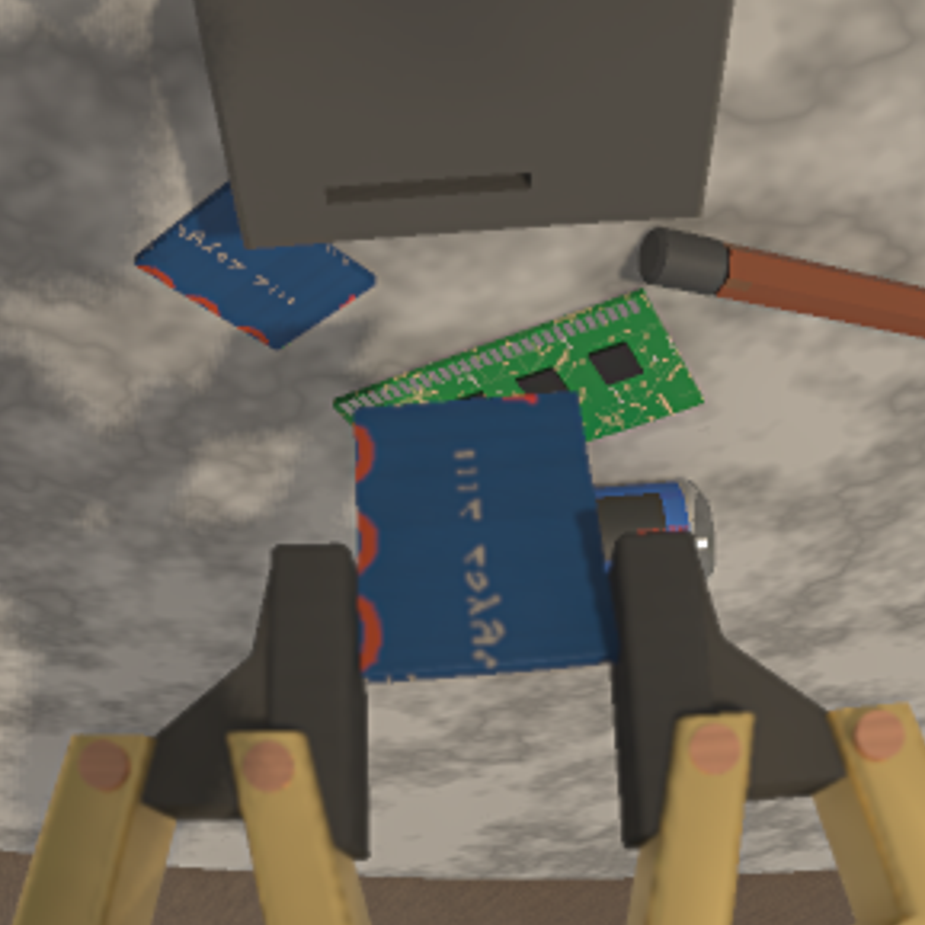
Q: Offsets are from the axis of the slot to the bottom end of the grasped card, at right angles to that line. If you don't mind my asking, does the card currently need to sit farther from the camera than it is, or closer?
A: closer
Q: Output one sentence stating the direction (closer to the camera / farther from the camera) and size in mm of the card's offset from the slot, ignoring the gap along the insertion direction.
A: The card is 4.5 mm farther from the camera.
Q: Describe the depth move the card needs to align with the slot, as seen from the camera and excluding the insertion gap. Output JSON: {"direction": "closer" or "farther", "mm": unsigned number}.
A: {"direction": "closer", "mm": 4.5}
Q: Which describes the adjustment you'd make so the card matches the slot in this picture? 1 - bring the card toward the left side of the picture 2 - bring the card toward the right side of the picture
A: 1
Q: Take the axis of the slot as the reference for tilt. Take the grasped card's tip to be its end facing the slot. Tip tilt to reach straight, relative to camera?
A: 3° toward the camera.
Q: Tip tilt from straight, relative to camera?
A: 3° away from the camera.
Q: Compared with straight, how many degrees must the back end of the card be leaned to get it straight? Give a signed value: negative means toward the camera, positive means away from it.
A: +3°
